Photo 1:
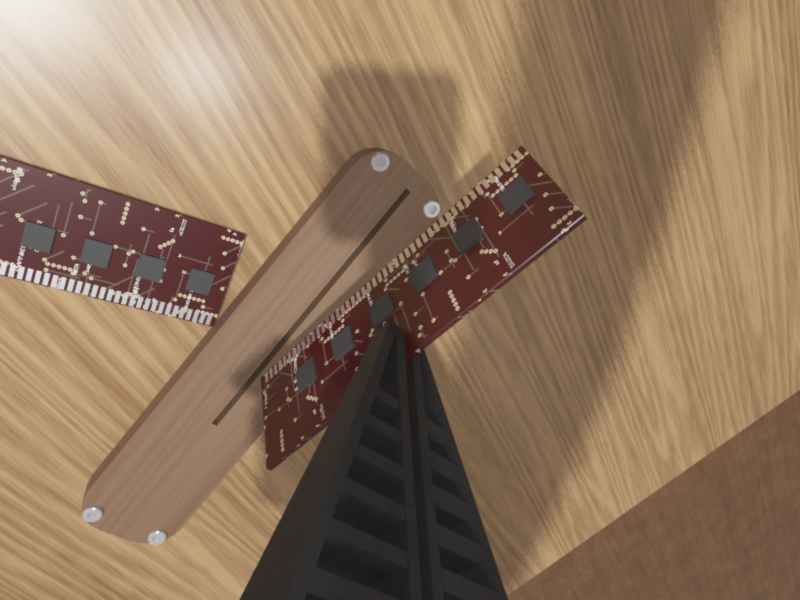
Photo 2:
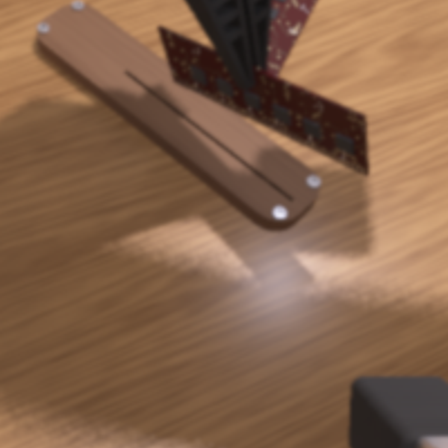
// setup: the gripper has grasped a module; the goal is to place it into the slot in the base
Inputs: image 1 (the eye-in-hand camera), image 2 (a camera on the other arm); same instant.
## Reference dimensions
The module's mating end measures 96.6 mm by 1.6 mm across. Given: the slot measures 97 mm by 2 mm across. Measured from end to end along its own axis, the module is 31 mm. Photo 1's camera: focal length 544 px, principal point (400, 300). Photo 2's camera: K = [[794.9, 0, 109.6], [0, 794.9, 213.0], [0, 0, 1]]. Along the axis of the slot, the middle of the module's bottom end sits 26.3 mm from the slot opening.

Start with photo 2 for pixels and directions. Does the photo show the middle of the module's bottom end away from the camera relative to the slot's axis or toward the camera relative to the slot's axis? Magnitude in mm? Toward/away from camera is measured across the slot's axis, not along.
11 mm toward
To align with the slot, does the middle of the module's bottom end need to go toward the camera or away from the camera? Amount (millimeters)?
11 mm away
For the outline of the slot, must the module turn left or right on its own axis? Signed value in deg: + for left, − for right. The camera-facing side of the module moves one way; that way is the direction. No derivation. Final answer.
0
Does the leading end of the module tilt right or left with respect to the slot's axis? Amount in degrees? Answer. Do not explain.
19° right
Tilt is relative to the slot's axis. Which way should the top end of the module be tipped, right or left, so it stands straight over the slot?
It should be tipped right.
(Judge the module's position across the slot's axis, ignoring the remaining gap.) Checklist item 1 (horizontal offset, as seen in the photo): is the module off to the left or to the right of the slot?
Right
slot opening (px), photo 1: (308, 310)
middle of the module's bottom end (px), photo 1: (379, 274)
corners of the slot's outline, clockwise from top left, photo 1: (401, 193), (406, 197), (220, 421), (215, 418)
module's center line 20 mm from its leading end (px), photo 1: (396, 325)
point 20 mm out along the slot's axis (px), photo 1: (321, 337)
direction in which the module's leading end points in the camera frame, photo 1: [-0.23, -0.65, 0.73]
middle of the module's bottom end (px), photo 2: (262, 124)
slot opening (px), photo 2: (204, 132)
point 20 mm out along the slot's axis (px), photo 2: (210, 101)
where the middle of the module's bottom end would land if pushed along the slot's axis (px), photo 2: (251, 164)
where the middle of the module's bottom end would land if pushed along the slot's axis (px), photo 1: (355, 246)
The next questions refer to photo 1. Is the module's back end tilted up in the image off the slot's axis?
no
